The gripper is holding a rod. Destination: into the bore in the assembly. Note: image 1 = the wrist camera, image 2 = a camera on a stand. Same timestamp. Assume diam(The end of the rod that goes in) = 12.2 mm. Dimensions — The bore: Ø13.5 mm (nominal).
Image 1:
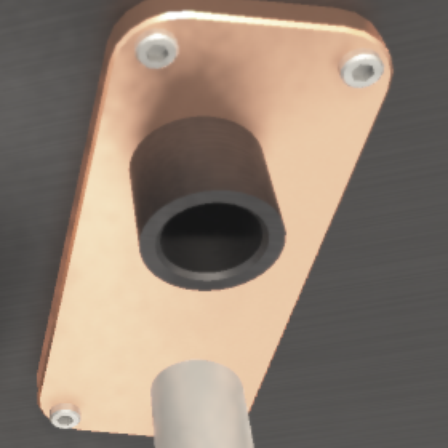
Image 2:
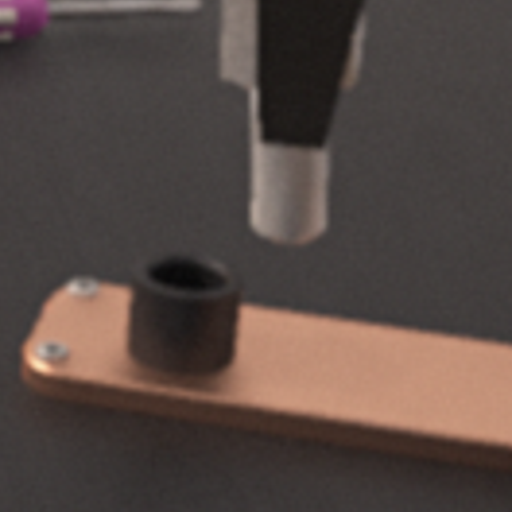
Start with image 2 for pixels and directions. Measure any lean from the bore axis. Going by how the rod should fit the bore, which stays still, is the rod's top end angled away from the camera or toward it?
The top end is angled 3 degrees toward the camera.
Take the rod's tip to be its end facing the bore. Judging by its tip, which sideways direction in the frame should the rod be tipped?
Left
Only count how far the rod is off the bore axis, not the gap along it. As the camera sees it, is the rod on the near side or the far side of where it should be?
the near side
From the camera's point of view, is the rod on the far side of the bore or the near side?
The near side
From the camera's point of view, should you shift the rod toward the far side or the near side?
The far side
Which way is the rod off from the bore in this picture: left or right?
right
